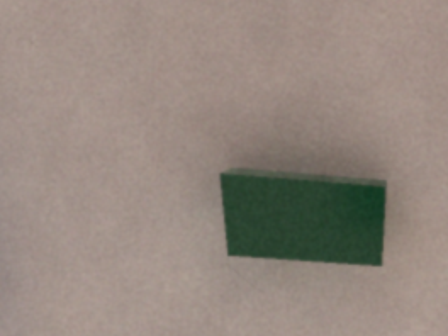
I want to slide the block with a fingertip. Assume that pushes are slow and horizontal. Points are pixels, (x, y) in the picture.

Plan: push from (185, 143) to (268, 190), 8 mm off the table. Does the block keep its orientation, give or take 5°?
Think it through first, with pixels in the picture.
In the picture, it goes mostly right.
The center of mass is at (307, 217).
The push's line passes through the center of mass.
Pushing right, through the center of mass, slides it with almost no turn.
Answer: Yes.
